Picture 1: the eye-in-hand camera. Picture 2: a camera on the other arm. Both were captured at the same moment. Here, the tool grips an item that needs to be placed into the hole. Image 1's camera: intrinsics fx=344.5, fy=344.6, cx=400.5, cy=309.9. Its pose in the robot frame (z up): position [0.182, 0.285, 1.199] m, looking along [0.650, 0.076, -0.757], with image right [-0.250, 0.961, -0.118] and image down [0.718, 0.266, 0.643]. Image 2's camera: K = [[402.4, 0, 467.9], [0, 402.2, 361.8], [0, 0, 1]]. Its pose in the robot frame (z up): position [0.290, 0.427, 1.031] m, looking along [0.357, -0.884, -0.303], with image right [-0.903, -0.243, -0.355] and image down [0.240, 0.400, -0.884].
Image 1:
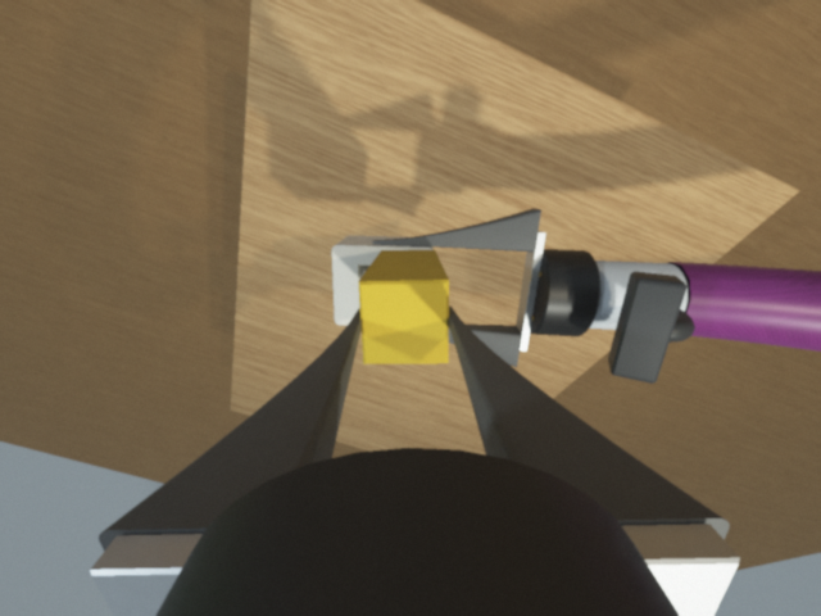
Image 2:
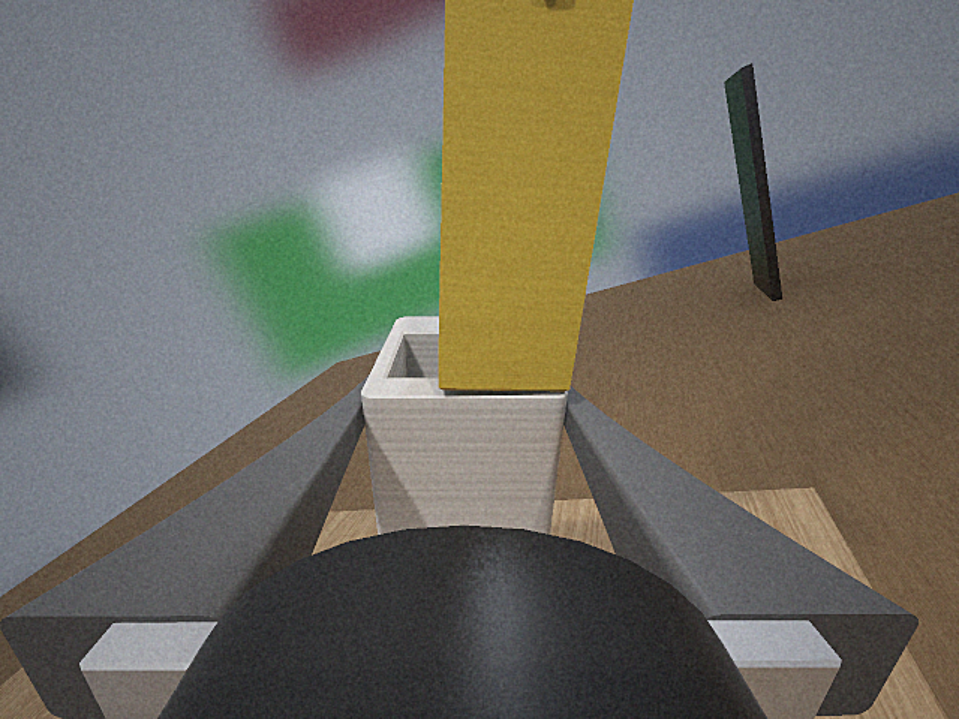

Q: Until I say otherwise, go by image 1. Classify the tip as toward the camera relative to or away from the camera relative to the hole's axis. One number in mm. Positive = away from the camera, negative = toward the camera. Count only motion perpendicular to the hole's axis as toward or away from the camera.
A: -16
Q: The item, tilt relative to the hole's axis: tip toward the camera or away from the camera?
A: away
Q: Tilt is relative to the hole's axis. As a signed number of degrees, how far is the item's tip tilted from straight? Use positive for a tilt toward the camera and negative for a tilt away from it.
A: -2.3°
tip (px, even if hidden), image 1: (408, 276)
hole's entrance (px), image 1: (387, 294)
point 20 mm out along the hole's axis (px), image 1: (386, 302)
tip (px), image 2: (496, 365)
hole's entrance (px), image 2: (453, 351)
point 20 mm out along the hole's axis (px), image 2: (452, 299)
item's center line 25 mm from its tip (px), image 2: (501, 293)
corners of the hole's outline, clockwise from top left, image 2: (404, 331), (504, 331), (516, 376), (385, 376)
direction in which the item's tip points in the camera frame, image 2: [-0.05, 0.92, 0.39]
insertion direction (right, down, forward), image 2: [-0.01, 0.91, 0.41]
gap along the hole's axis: 1 mm
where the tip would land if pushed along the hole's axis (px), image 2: (495, 369)
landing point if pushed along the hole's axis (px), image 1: (408, 275)
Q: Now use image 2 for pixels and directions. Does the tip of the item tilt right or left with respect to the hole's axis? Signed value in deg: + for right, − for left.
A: -2.3
